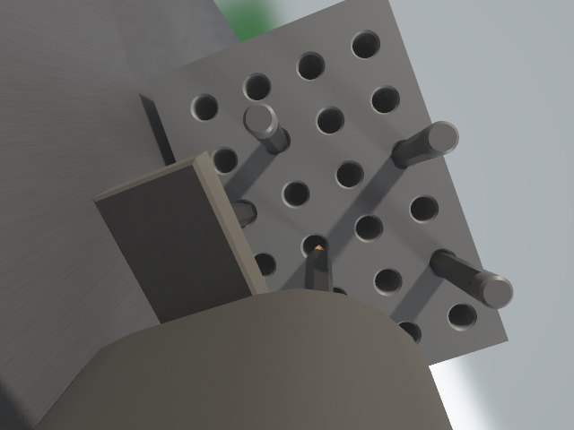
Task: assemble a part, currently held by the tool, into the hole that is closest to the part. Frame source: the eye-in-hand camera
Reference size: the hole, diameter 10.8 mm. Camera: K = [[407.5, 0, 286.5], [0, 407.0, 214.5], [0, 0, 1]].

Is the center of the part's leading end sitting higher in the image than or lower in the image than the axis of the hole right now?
higher
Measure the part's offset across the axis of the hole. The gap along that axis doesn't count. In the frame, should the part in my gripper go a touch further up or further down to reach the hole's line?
down
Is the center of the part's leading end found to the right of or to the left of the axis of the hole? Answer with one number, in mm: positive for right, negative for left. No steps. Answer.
2
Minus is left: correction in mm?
-2 mm
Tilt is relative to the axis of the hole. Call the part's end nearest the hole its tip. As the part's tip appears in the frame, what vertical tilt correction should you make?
Tip tilted down
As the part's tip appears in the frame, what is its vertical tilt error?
Tip tilted up
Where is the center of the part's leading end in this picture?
x=318, y=246
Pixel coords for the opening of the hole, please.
x=314, y=247
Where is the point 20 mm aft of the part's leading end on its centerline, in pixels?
x=318, y=266
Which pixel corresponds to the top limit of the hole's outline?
x=314, y=235
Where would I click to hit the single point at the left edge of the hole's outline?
x=302, y=247
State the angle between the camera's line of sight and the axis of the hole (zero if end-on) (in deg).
7.5
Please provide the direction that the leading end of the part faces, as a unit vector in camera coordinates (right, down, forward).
[0.07, -0.33, 0.94]
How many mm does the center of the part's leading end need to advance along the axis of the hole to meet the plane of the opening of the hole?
Hard to tell from nearly end-on: probably 0 to 11 mm. A side view would help.
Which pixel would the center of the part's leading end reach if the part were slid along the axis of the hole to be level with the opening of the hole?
x=318, y=245
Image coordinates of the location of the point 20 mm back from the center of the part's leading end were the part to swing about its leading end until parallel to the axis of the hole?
x=319, y=252
